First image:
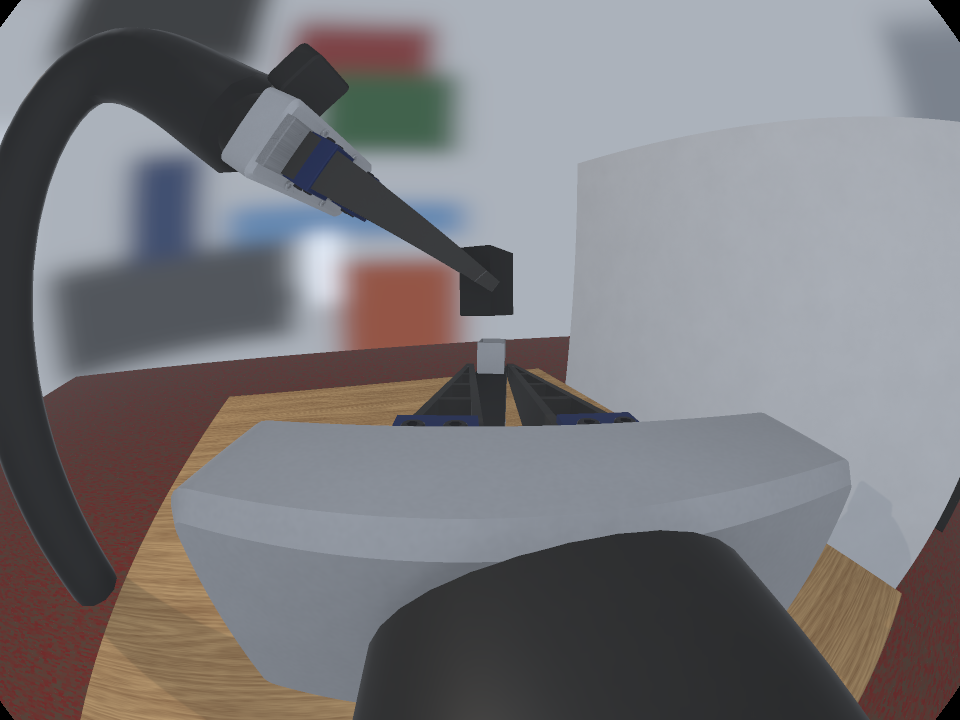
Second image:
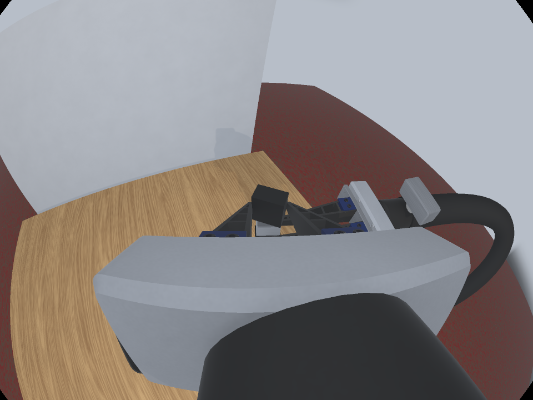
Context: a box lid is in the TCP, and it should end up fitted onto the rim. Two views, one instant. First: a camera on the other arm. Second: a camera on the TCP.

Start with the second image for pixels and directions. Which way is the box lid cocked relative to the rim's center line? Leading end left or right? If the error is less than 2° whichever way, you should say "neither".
neither
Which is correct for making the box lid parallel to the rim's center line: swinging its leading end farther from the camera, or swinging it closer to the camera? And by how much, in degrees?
closer, 1°
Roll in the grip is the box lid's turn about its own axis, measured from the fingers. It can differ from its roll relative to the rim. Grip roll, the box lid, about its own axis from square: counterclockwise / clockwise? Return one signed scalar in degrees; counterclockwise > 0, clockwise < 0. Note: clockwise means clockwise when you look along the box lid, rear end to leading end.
-22
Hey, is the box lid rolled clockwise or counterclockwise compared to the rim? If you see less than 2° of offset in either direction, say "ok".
clockwise
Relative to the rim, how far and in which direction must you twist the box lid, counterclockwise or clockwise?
Twist it 22° counterclockwise.
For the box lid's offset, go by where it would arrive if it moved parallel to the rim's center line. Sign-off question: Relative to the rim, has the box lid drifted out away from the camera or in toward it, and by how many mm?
In toward the camera, 2 mm
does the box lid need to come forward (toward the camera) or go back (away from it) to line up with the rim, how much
back, 2 mm
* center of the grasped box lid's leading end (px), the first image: [487, 315]
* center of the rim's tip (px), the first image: [492, 340]
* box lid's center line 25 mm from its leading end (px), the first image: [487, 257]
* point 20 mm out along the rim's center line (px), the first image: [493, 294]
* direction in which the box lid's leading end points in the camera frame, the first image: [0.01, 0.99, 0.15]
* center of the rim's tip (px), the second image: [268, 222]
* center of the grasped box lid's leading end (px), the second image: [268, 217]
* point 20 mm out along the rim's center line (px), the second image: [269, 208]
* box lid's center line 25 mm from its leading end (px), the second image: [270, 197]
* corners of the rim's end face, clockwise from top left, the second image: [255, 218], [279, 217], [280, 227], [256, 228]
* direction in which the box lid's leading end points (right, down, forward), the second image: [-0.02, 0.64, 0.77]
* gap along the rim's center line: 11 mm
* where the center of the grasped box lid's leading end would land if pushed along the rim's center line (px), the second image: [268, 224]
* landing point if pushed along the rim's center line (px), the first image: [487, 340]
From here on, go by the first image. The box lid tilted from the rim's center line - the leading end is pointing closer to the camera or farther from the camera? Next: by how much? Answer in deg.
0°
